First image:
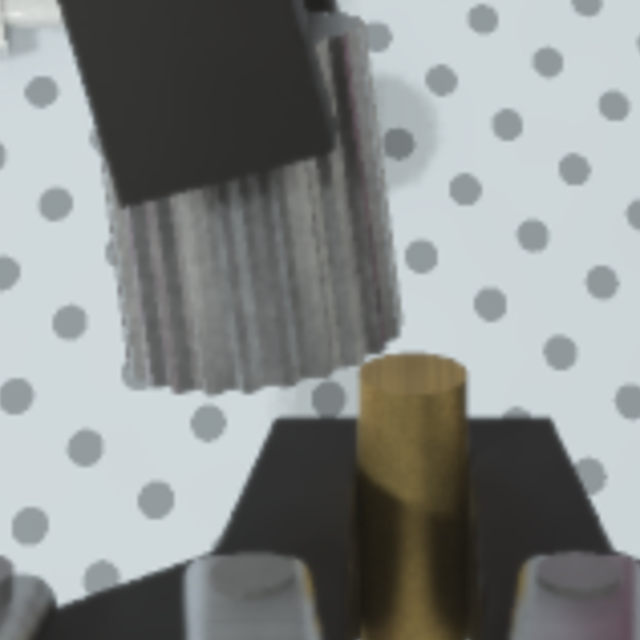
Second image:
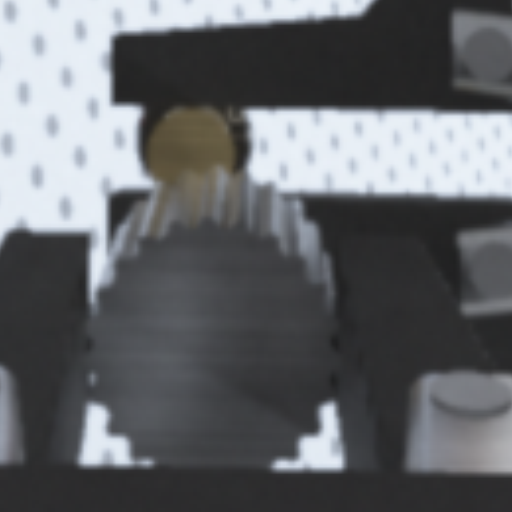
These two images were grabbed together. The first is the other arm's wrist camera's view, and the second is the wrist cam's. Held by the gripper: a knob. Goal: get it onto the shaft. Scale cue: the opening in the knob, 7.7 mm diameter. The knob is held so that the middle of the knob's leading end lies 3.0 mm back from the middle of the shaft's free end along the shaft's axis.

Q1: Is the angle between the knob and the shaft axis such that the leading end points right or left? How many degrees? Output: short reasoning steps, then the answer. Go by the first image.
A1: Leading end at (266, 342)
10 mm back along its center line: (247, 193)
If it were straight, that would be at (265, 193)
The difference has a component of 18.2 px left
At about 15.22 px/mm, that's 18.2 / 15.22 = 1.2 mm
Its back end leans asin(1.2 / 10) = 7° that way, so its leading end points right
Final answer: right, 7°
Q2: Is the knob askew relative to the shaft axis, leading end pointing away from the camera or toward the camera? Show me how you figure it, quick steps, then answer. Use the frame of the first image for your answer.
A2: Leading end at (266, 342)
10 mm back along its center line: (247, 193)
If it were straight, that would be at (265, 193)
The difference has a component of 1.5 px away from the camera
At about 4.38 px/mm, that's 1.5 / 4.38 = 0.3 mm
Its back end leans asin(0.3 / 10) = 2° that way, so its leading end points toward the camera
Final answer: toward
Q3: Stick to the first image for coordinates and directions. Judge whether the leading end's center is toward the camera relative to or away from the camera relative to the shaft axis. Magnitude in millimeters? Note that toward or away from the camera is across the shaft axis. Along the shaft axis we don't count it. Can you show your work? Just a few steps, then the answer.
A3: Leading end at (266, 342), shaft at (412, 372)
Gap along the axis ≈ 3.0 mm
Pushed straight on, it lands at (266, 387)
Its miss has a component of 12.0 px toward the camera
Scale that way ≈ 5.82 px/mm
Offset = 12.0 / 5.82 = 2.1 mm
Final answer: toward, 2.1 mm
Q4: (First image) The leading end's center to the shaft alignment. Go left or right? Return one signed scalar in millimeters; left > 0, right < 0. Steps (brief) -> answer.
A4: Leading end at (266, 342), shaft at (412, 372)
Gap along the axis ≈ 3.0 mm
Pushed straight on, it lands at (266, 387)
Its miss has a component of 146.1 px left
Scale that way ≈ 14.98 px/mm
Offset = 146.1 / 14.98 = 9.8 mm
Final answer: -9.8
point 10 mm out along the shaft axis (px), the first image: (412, 227)
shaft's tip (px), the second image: (190, 155)
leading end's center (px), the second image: (218, 282)
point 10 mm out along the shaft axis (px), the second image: (189, 160)
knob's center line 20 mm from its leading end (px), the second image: (211, 350)
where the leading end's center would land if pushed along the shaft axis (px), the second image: (218, 278)
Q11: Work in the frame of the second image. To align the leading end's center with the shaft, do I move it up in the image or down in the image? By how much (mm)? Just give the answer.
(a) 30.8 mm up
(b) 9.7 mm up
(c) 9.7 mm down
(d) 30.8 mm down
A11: b
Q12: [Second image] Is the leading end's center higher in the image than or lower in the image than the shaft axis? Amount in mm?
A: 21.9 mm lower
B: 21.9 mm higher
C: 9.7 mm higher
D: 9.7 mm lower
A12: D
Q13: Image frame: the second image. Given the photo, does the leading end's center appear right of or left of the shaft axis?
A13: right
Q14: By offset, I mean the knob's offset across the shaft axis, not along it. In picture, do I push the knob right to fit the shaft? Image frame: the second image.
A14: No
